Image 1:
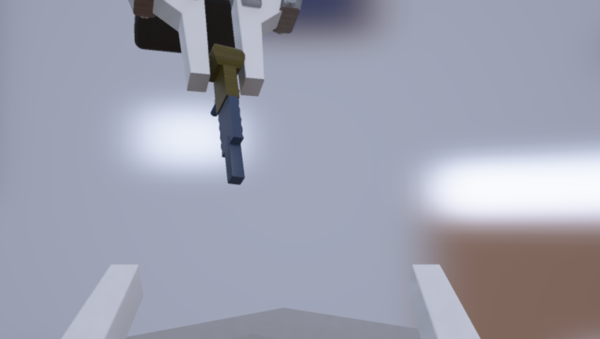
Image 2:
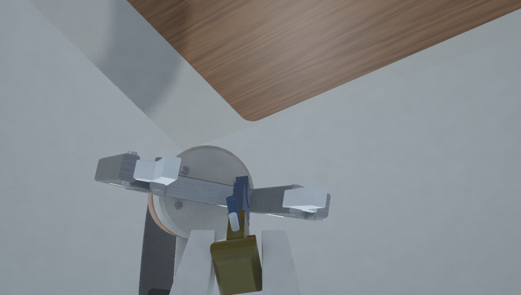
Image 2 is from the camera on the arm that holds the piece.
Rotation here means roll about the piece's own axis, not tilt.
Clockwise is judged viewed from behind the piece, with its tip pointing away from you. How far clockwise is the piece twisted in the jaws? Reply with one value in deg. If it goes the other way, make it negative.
-9
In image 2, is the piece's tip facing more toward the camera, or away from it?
Away
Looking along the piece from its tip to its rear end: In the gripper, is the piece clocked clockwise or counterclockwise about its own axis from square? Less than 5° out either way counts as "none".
Clockwise
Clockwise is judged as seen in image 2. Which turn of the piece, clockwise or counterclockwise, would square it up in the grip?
Clockwise
